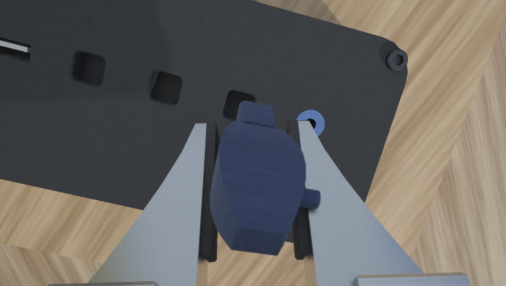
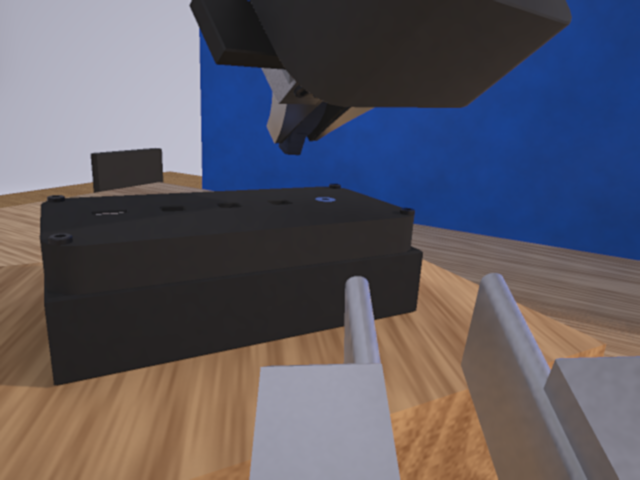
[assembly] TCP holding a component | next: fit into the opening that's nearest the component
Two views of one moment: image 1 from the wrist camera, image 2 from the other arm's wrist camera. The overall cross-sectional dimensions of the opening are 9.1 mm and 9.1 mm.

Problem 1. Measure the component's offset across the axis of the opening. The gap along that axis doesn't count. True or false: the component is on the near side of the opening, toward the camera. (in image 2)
False

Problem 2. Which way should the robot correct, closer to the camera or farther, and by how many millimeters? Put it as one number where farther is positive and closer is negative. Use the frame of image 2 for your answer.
-2.0 mm

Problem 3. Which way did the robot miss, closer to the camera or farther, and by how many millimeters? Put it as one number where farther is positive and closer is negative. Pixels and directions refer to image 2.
+2.0 mm

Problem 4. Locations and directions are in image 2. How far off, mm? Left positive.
-3.5 mm

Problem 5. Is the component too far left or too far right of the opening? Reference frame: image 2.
right

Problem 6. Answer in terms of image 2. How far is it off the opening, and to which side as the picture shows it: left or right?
3.5 mm to the right

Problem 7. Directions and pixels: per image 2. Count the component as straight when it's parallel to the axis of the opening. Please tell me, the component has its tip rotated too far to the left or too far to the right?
Too far to the left.

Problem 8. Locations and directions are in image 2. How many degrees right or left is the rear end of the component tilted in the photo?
13° right.

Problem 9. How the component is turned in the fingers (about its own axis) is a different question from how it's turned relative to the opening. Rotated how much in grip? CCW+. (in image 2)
-14°

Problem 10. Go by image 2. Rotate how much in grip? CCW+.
+14°

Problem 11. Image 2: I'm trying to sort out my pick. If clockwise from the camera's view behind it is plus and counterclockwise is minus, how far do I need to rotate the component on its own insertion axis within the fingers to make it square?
-14°

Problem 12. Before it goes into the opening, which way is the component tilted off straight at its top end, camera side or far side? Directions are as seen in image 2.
Camera side

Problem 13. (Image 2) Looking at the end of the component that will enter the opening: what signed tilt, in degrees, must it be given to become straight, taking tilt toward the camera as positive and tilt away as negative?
18°

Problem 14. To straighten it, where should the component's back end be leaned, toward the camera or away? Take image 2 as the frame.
It should be leaned away from the camera.
